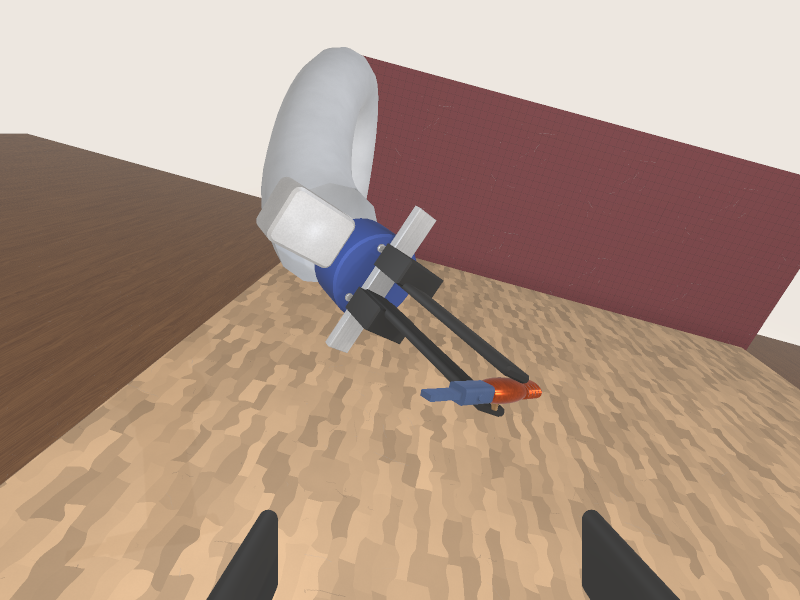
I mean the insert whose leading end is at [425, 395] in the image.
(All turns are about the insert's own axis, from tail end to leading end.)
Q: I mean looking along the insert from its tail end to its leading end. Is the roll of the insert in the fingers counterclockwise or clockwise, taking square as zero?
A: clockwise
